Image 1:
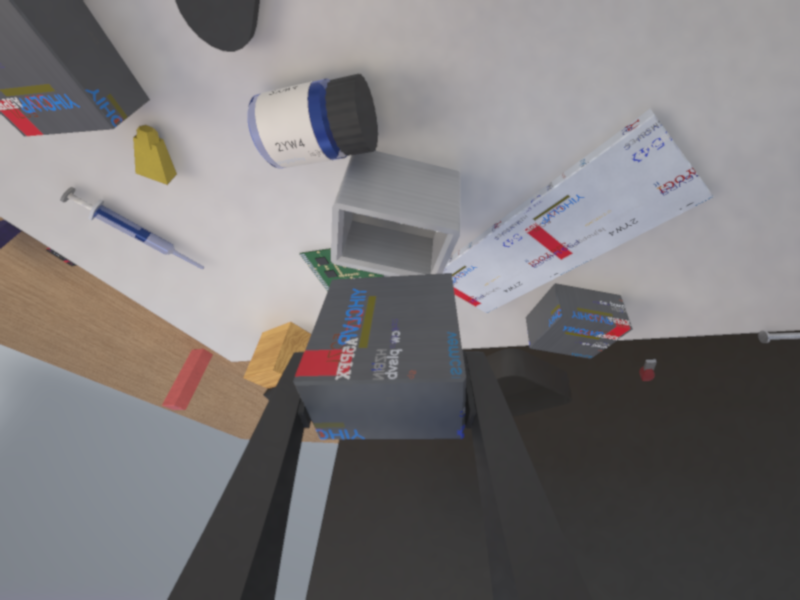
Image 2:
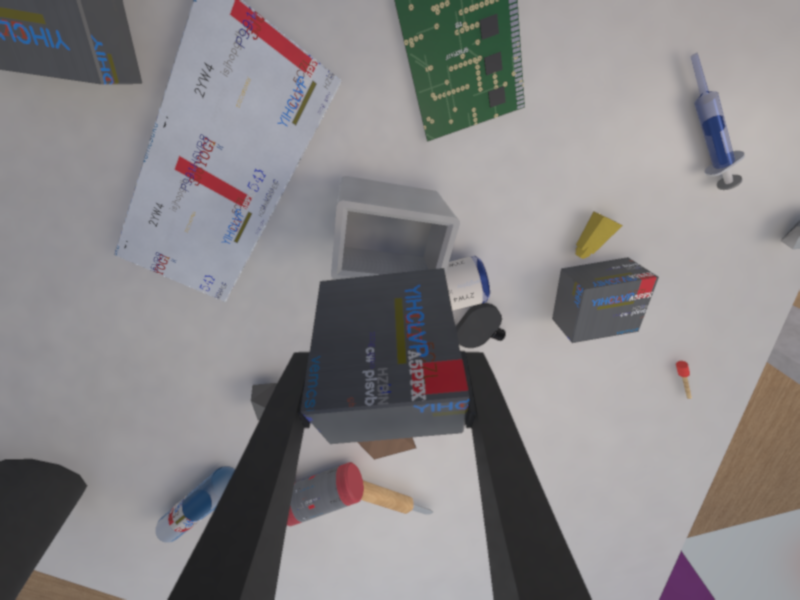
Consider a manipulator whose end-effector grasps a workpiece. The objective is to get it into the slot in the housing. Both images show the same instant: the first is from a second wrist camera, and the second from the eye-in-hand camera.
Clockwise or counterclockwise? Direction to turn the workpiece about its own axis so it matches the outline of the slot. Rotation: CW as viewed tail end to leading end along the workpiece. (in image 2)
Clockwise
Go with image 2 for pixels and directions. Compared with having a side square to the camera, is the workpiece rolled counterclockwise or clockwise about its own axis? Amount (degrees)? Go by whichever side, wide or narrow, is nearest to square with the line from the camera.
6° counterclockwise
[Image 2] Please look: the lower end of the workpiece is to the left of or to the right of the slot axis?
Left
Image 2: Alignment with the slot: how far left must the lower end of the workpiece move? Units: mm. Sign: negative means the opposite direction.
-7
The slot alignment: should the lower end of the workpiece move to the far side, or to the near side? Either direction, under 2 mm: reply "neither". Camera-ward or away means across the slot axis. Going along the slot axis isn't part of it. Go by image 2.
Near side
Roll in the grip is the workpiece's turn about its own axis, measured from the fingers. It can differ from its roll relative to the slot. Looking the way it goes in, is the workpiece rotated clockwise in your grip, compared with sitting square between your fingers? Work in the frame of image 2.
No
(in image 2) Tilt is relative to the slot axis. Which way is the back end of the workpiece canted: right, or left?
It's canted left.
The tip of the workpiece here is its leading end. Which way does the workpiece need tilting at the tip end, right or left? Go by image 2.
Left
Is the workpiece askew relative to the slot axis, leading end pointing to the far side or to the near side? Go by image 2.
Near side
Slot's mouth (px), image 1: [390, 248]
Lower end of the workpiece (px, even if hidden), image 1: [394, 304]
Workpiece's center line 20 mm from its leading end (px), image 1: [391, 339]
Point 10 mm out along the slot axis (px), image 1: [387, 264]
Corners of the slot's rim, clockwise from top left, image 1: [343, 213], [447, 237], [430, 278], [340, 259]
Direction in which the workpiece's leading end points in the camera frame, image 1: [0.05, -0.61, 0.79]
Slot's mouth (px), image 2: [393, 250]
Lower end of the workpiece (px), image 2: [386, 297]
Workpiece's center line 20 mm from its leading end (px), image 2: [387, 340]
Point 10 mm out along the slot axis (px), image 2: [396, 259]
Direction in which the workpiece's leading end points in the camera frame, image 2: [-0.05, -0.77, 0.64]
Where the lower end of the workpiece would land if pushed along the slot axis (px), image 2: [380, 258]
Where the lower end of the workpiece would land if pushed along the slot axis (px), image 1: [404, 243]
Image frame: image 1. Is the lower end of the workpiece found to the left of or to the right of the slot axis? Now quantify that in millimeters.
6 mm right
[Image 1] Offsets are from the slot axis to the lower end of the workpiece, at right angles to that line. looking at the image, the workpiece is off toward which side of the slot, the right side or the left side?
the right side
